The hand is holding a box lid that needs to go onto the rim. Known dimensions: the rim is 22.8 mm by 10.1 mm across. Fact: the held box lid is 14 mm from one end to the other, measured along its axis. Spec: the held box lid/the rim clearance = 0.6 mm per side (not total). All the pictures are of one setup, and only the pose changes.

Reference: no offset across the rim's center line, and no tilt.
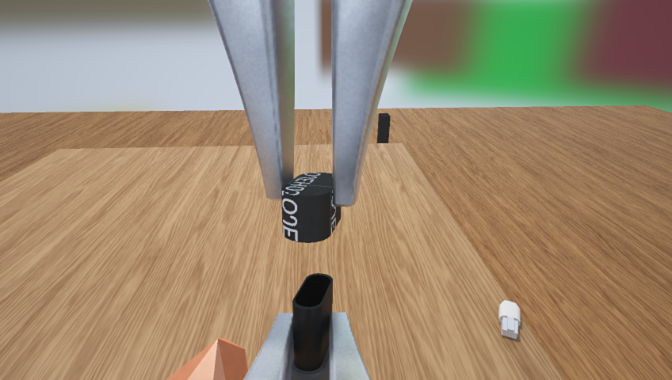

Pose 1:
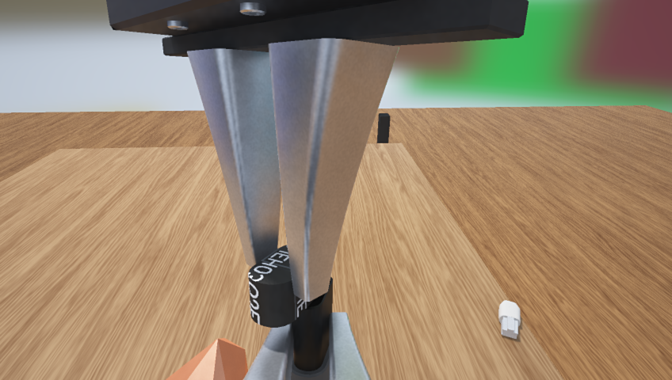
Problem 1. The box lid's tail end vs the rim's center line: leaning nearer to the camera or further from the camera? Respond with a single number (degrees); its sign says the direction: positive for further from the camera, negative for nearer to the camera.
0

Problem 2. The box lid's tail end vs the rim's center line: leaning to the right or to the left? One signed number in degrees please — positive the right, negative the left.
0

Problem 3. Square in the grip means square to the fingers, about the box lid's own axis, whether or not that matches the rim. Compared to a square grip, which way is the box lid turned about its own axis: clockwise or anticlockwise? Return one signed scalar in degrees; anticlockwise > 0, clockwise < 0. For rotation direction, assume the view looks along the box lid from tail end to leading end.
20

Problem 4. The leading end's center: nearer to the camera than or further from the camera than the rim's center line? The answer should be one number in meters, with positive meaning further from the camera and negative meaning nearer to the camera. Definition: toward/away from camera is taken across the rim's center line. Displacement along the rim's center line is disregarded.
-0.0065
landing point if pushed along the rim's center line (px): (287,302)
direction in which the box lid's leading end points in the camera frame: [-0.02, 0.96, 0.29]

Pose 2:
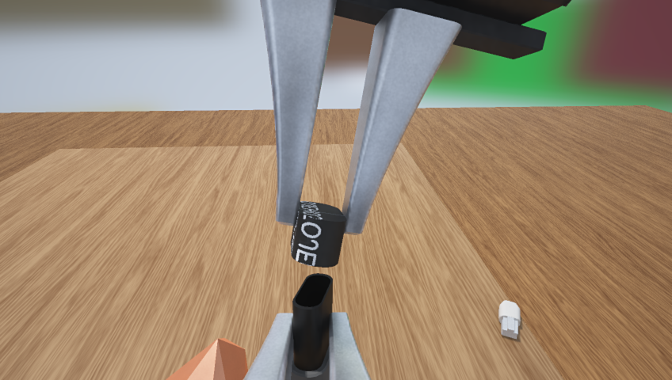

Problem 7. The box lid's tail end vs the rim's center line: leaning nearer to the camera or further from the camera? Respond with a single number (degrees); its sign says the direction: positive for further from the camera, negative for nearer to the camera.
9

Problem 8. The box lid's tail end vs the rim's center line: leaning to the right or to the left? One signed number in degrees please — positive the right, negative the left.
10

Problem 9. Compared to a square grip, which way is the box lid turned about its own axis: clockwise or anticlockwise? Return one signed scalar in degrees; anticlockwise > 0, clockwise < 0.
0

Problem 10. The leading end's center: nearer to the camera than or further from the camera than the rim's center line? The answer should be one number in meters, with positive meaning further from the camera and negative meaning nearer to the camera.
-0.0002
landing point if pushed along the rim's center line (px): (313,290)
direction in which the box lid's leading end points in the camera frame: [-0.18, 0.97, 0.13]

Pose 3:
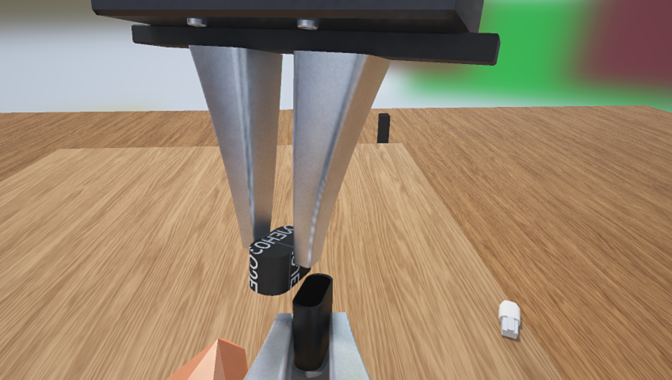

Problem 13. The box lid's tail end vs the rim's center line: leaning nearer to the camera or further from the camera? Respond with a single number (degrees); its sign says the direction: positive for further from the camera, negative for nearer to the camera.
-1

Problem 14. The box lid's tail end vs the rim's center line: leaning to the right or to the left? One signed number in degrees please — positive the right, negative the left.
3

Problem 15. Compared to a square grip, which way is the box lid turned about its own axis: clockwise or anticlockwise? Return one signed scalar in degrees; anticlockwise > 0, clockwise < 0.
0

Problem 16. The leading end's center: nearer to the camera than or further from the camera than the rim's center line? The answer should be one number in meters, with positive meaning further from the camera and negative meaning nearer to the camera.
0.0094
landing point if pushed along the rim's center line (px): (282,277)
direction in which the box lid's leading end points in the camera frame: [-0.08, 0.95, 0.30]

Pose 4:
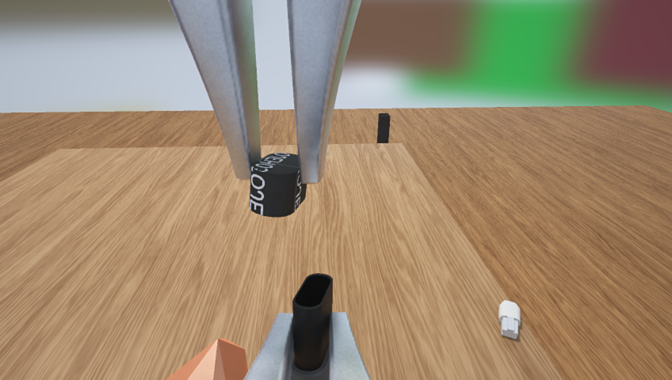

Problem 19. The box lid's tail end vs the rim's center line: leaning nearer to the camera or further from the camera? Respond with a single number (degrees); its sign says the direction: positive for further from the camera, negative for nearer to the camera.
-3

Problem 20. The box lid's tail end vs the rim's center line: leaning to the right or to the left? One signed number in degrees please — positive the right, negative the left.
6

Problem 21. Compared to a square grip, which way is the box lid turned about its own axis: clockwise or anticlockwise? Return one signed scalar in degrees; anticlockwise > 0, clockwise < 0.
0

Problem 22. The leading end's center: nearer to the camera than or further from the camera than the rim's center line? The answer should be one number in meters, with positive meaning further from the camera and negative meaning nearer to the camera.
0.0113
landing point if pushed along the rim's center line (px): (281,274)
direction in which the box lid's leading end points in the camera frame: [-0.12, 0.94, 0.32]

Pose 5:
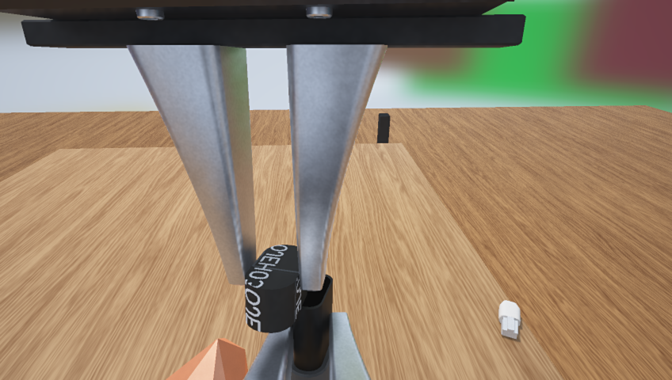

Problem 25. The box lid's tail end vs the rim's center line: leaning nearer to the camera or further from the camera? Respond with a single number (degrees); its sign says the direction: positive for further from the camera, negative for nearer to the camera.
-1

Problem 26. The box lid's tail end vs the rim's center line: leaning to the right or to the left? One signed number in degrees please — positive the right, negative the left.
2

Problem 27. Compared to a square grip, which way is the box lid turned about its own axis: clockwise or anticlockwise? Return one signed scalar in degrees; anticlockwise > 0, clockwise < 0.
-3

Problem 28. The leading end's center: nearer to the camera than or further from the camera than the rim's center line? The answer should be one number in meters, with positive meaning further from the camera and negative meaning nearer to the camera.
-0.0083
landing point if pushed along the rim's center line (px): (278,305)
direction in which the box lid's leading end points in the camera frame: [-0.06, 0.95, 0.30]
